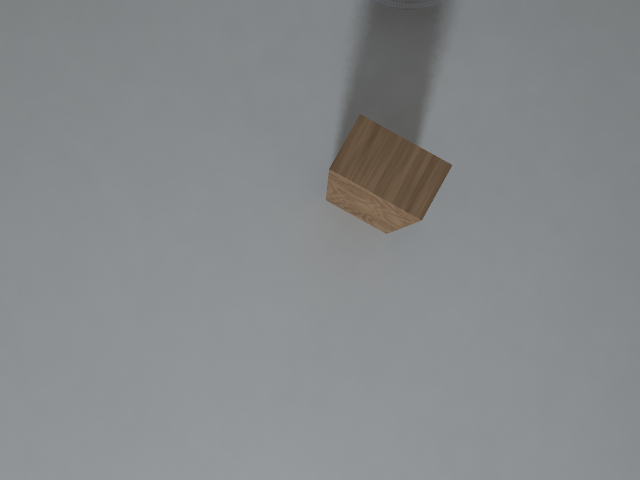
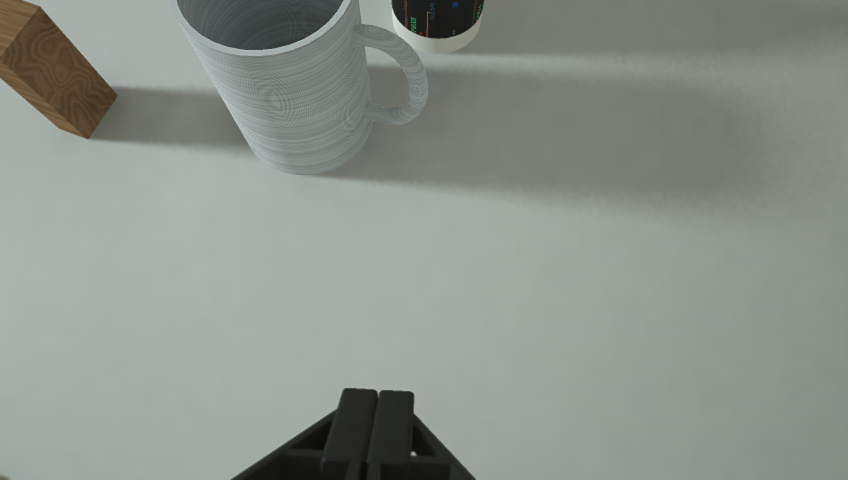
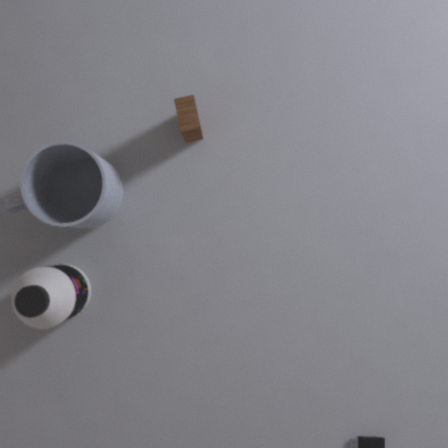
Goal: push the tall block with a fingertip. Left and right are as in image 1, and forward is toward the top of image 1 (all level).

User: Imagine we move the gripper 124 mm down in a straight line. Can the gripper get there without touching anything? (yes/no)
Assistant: yes
